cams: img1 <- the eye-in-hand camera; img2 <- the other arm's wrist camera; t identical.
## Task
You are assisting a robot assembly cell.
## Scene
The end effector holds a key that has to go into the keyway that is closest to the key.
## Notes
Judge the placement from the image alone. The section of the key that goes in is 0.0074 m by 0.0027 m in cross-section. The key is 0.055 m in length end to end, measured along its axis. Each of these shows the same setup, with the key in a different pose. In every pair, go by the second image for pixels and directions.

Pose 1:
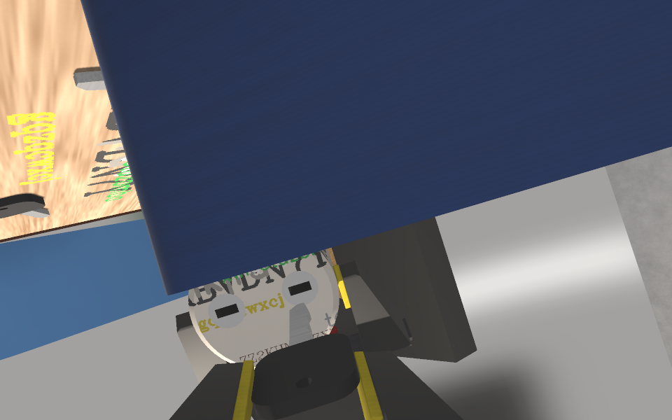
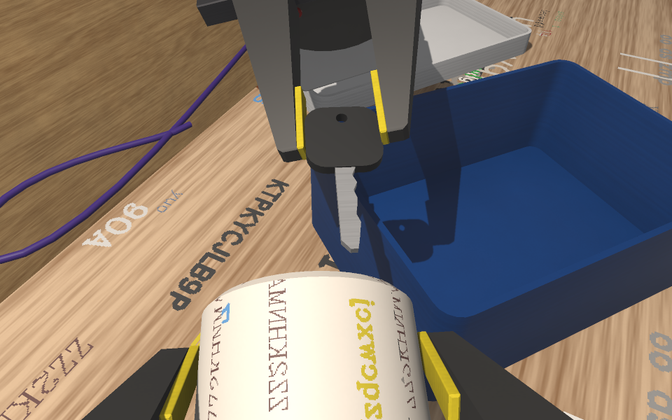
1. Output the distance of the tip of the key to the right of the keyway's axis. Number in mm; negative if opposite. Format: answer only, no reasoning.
0
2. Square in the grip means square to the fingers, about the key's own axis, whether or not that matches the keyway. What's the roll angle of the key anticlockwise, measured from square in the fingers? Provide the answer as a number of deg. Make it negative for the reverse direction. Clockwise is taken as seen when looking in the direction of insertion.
14
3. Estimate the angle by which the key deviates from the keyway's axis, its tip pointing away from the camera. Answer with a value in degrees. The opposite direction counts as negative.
0
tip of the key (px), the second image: [354, 250]

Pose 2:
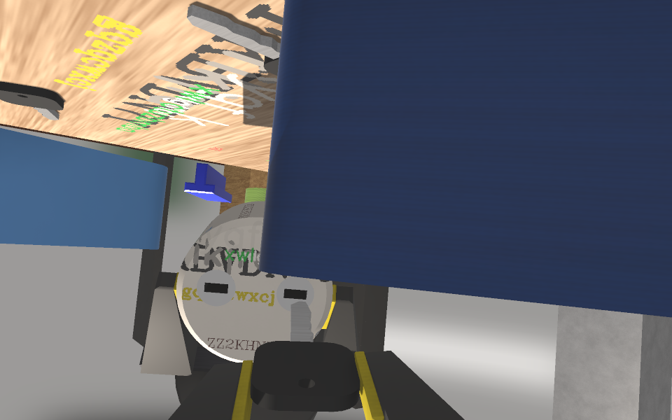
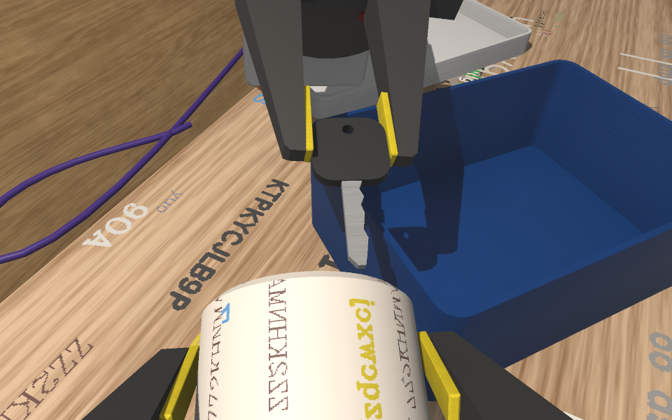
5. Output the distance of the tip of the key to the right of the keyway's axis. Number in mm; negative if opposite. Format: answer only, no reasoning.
2
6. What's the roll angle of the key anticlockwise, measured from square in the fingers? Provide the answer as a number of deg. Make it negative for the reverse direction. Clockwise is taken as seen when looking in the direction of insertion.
-7
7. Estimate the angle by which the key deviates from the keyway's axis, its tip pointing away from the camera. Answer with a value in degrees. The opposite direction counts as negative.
1
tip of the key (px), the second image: [361, 266]

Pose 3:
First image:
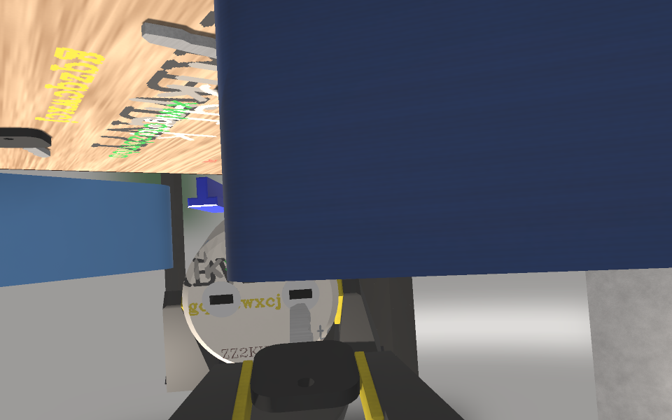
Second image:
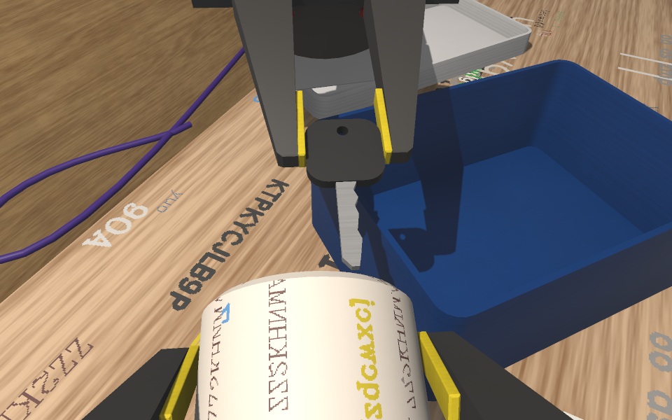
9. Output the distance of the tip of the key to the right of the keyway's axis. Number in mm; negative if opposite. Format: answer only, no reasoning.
0
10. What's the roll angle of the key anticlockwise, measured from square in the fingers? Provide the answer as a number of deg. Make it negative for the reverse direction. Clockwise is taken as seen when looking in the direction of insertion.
0
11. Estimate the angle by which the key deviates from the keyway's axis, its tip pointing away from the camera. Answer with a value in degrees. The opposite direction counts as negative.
0
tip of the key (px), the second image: [355, 268]

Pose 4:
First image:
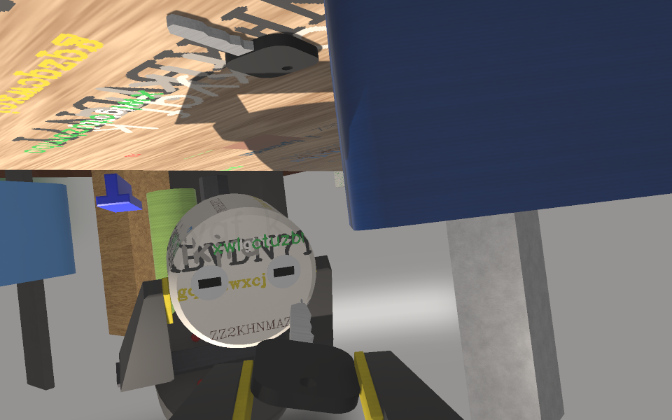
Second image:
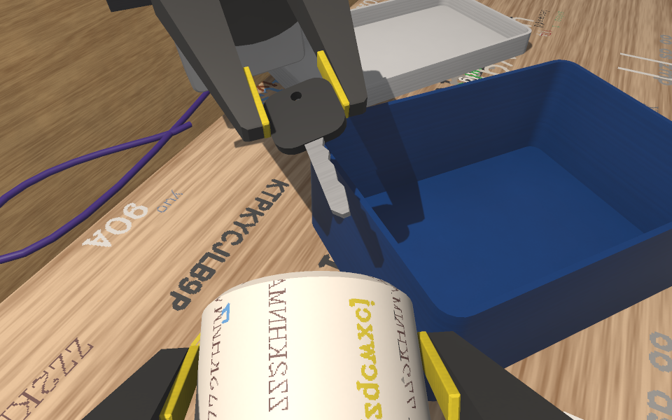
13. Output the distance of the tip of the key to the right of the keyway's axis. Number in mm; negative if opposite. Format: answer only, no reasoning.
-1
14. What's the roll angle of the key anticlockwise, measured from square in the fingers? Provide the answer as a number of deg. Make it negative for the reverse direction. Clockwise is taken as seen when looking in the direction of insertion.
-13
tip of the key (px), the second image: [346, 214]
